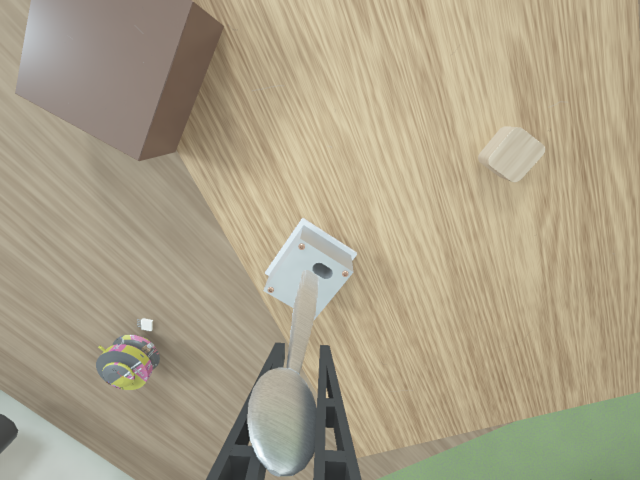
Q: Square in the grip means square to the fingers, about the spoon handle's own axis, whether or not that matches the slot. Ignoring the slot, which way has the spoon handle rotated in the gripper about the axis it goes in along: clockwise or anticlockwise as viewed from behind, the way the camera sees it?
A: clockwise
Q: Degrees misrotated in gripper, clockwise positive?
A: +31.1°
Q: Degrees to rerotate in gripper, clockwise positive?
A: -31.1°
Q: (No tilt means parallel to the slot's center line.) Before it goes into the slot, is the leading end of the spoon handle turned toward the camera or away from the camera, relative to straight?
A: away
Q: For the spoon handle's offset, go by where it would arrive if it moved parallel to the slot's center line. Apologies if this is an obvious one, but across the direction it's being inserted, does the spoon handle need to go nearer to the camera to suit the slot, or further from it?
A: further
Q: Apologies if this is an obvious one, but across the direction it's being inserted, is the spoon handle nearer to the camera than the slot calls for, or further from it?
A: nearer
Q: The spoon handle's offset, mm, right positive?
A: -9.1 mm
